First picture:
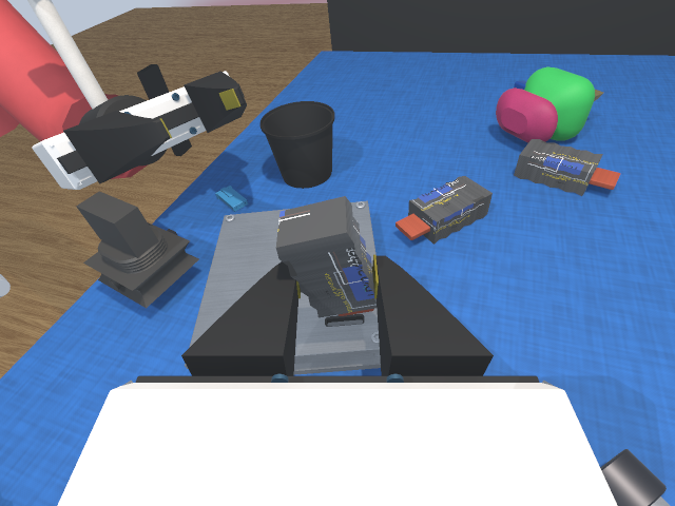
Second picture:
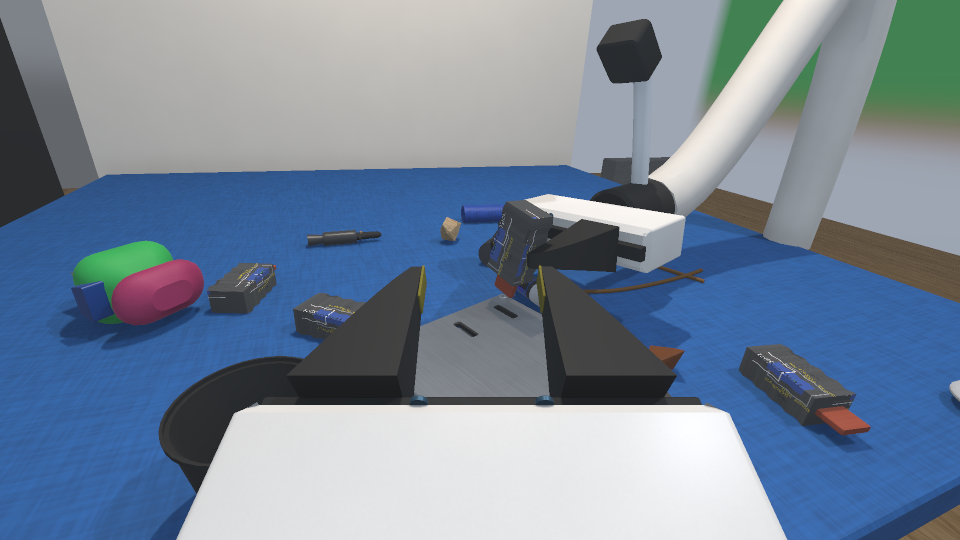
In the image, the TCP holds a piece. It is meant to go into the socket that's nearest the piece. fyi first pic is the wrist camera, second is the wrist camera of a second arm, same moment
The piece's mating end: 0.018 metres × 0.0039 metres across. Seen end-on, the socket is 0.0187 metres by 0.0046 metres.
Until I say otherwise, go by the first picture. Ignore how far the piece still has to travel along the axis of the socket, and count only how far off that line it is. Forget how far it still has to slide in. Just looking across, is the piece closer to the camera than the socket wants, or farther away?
closer
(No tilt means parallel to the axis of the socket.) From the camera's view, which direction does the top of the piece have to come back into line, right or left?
Right
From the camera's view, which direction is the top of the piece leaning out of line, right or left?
Left
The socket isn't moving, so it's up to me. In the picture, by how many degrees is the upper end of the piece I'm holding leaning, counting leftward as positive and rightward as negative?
11.4°
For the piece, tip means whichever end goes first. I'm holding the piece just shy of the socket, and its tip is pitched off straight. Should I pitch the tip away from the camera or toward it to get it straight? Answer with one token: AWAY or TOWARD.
TOWARD
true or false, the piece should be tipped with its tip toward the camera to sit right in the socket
true
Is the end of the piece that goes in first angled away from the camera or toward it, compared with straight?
away
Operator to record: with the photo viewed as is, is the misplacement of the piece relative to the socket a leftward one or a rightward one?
Rightward
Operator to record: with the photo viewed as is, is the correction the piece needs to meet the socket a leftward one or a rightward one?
Leftward
